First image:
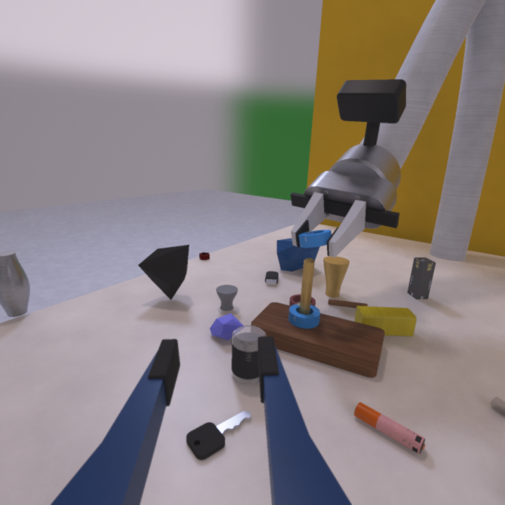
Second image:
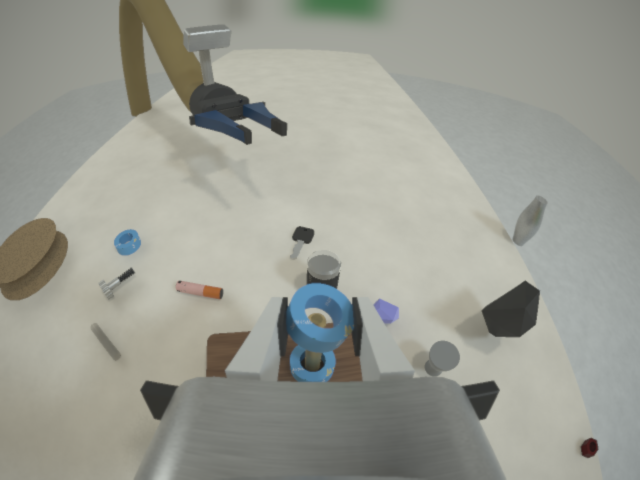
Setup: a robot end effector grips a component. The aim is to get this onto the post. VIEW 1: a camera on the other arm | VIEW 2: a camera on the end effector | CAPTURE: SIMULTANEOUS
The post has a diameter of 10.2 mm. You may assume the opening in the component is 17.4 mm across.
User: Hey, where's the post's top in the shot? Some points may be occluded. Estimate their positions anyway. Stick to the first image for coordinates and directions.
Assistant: (309, 259)

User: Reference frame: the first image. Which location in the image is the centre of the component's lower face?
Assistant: (316, 244)

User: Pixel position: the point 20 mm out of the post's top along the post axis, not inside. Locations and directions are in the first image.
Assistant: (311, 238)

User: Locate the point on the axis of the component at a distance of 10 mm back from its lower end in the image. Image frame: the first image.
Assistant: (314, 234)

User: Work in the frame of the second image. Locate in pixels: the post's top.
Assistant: (316, 318)

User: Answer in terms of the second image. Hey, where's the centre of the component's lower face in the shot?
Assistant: (316, 323)

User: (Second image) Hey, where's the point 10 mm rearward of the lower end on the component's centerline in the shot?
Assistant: (323, 312)

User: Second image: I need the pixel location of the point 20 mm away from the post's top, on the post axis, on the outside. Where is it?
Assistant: (319, 296)

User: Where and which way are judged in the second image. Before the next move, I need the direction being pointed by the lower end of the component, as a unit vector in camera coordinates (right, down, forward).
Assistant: [-0.31, 0.68, 0.66]

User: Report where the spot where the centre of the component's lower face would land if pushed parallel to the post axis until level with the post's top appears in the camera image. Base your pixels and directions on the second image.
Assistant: (314, 336)

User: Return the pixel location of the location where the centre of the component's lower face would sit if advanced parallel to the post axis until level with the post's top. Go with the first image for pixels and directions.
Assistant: (315, 256)

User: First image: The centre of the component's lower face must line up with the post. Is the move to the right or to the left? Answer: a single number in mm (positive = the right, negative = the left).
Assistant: -5

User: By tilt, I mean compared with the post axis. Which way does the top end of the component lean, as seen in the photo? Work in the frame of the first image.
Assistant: Left

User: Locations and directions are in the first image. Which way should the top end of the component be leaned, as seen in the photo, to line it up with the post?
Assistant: Right

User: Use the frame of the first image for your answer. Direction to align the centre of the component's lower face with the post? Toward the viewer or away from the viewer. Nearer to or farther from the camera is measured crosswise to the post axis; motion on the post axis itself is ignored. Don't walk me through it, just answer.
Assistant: Toward

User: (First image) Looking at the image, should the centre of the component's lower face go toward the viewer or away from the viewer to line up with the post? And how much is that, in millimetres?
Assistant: 9 mm toward

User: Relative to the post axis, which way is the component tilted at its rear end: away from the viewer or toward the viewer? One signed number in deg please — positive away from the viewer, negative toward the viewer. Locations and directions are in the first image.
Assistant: +7
